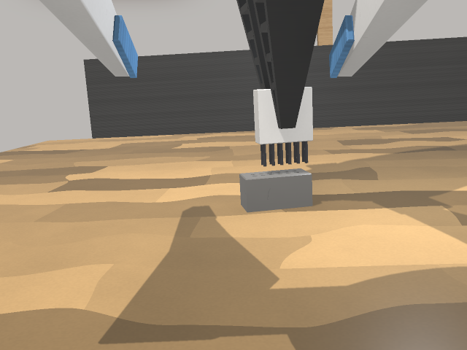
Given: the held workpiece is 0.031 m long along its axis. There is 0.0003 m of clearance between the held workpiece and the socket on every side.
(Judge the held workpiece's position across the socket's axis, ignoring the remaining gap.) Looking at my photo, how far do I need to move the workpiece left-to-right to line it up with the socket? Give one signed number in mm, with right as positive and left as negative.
-4.2 mm

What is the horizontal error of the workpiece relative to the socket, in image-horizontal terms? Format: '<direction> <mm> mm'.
right 4.2 mm

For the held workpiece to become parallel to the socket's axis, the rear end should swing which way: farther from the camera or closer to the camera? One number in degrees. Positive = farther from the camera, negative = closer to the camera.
0

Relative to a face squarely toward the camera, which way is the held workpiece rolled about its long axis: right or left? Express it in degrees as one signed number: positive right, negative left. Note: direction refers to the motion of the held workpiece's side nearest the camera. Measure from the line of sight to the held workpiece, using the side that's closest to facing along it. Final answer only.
+16

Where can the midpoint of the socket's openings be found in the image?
[274, 173]

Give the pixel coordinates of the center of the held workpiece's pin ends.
[284, 163]

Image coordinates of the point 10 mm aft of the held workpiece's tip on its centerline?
[283, 139]

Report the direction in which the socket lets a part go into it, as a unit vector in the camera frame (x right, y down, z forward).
[0.05, 0.98, 0.19]

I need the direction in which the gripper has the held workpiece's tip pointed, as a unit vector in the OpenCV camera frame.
[0.05, 0.98, 0.19]

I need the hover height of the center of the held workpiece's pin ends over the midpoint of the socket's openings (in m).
0.0036 m

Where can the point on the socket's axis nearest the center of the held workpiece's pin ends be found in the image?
[274, 164]

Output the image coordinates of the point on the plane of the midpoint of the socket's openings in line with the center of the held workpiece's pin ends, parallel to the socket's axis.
[284, 172]

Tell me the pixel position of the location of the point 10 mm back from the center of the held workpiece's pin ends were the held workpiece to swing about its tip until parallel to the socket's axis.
[283, 139]
